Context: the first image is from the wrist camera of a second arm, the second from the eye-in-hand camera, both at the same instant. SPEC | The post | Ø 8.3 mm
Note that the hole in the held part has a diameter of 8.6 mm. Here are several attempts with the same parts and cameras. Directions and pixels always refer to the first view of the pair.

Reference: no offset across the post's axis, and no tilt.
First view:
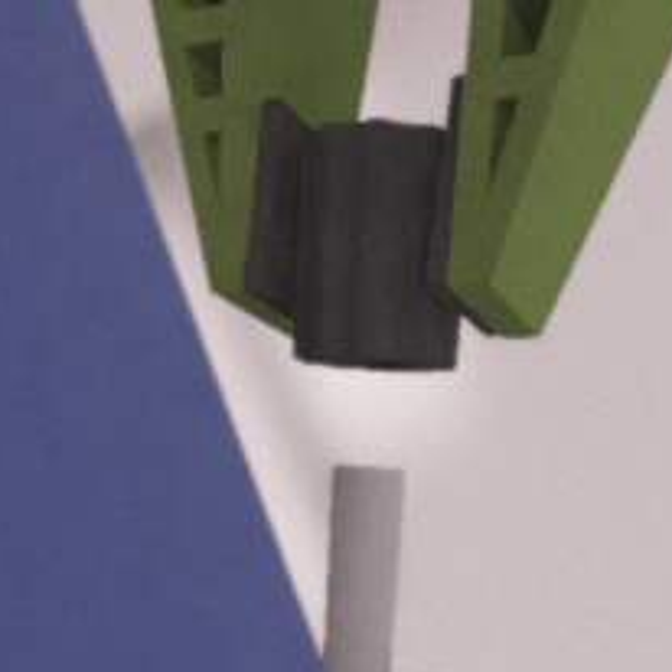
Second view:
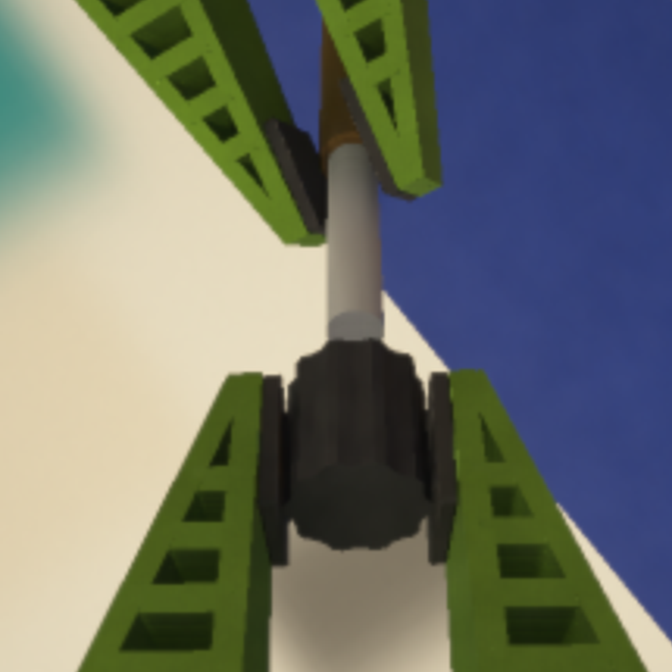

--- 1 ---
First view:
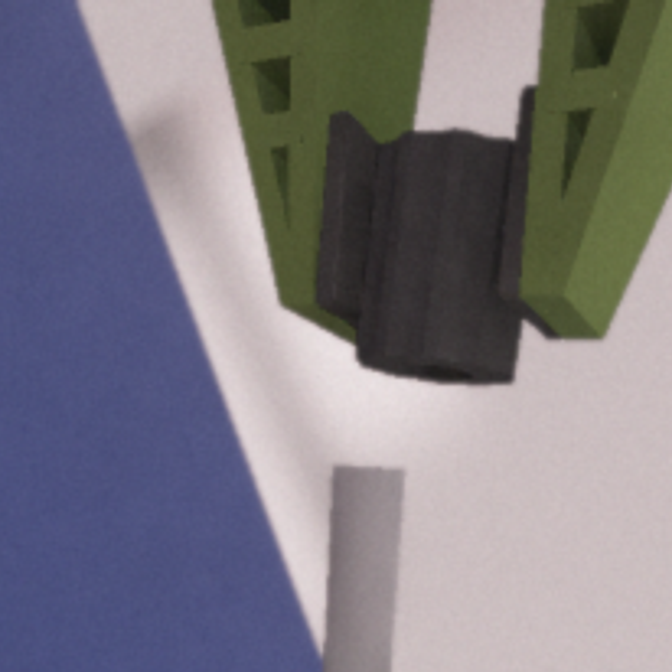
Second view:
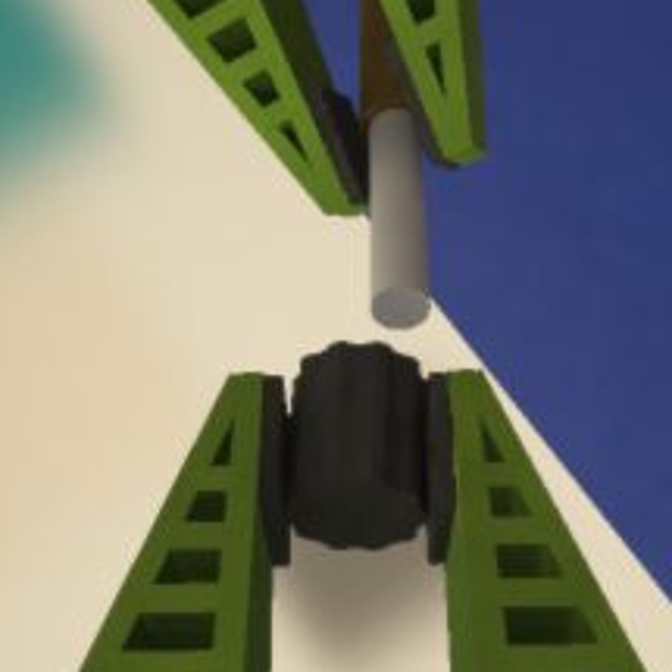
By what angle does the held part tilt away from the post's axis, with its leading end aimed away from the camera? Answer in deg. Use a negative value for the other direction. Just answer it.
-3

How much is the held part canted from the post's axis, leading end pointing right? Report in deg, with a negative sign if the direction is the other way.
-4

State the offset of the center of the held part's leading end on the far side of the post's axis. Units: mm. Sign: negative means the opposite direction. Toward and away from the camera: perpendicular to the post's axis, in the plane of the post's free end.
1.3
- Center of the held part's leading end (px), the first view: (434, 372)

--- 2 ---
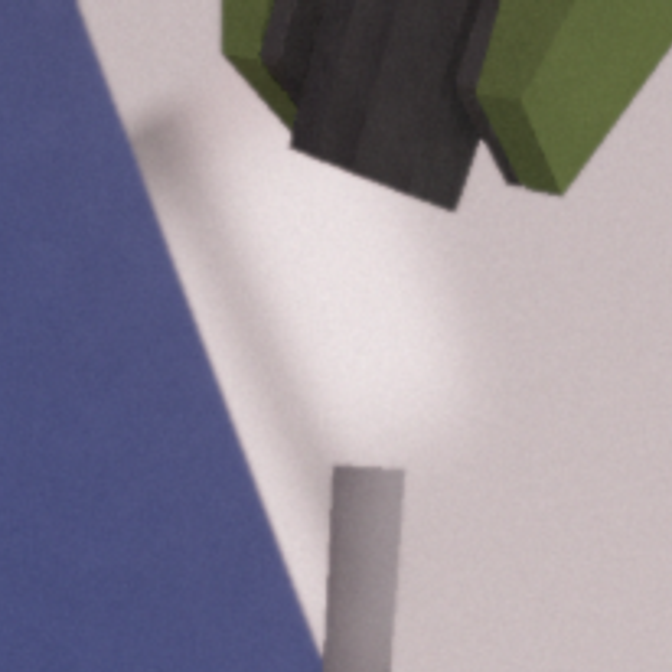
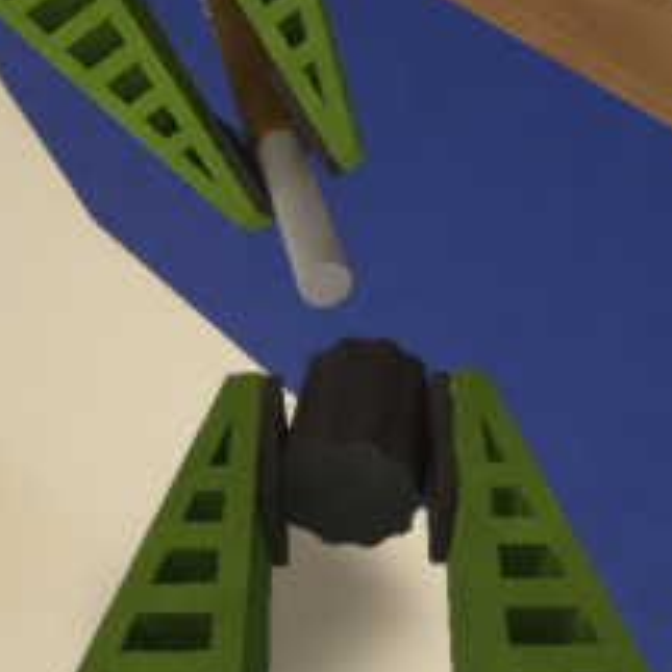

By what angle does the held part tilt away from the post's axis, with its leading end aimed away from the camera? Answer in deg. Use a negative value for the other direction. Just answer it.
14

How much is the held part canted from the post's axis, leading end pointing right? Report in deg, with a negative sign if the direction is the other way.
-15

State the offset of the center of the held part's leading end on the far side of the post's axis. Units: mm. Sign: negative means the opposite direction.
-2.2
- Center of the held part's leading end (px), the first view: (373, 181)

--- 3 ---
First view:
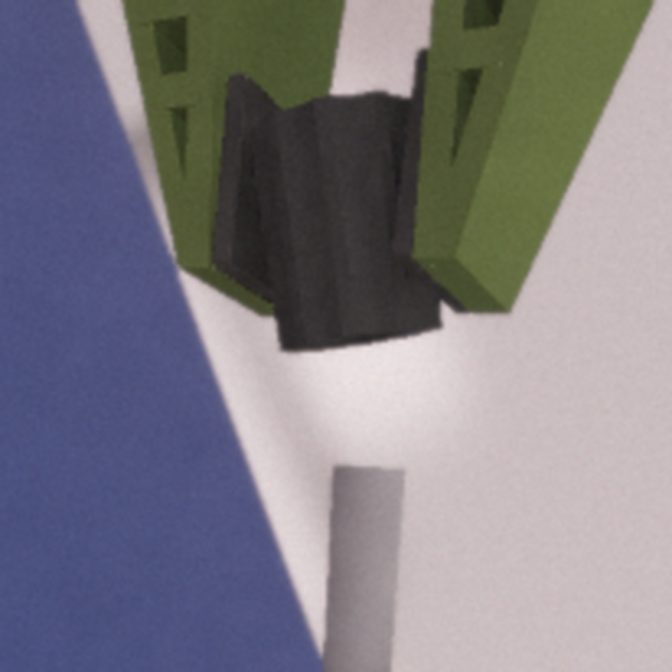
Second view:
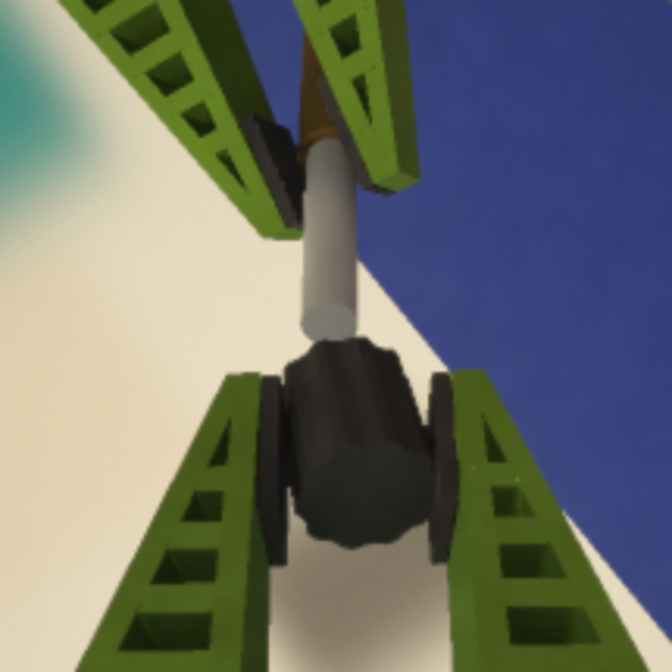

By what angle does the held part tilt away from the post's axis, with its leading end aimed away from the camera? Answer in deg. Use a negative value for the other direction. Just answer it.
2

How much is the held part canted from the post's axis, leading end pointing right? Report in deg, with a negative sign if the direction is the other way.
11

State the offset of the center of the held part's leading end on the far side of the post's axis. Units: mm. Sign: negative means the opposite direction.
0.9
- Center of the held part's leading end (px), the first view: (361, 340)

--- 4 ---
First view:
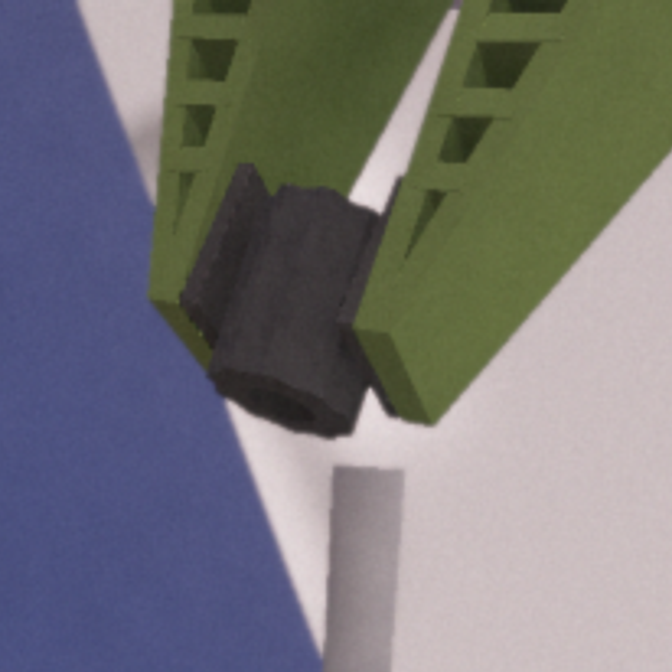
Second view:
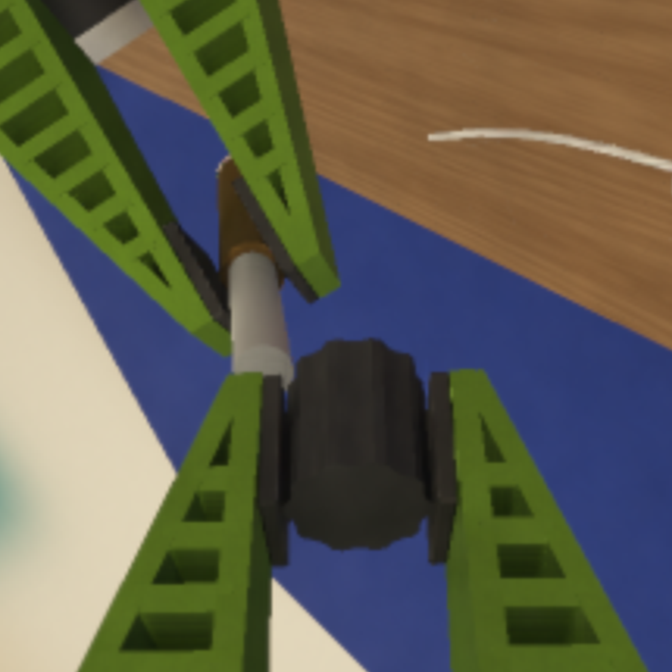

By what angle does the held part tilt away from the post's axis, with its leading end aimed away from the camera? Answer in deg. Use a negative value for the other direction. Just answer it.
-15

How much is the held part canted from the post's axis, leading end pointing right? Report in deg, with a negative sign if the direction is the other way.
-16

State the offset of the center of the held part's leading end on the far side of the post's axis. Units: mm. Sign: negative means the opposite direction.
6.1
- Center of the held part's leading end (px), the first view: (280, 406)

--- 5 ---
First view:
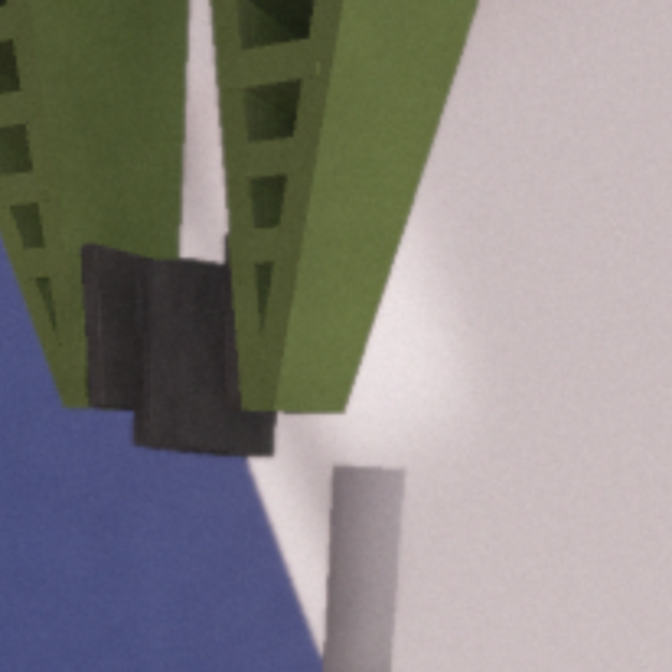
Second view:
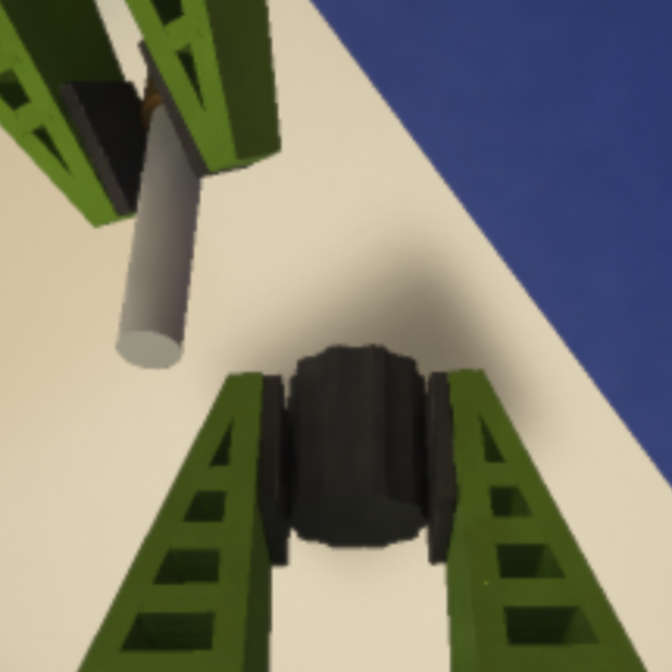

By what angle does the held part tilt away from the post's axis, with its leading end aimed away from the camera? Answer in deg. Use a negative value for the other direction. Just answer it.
-3

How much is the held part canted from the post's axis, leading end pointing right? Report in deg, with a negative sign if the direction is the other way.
-1

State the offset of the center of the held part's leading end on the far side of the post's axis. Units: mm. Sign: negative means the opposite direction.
18.7
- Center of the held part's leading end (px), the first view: (204, 451)
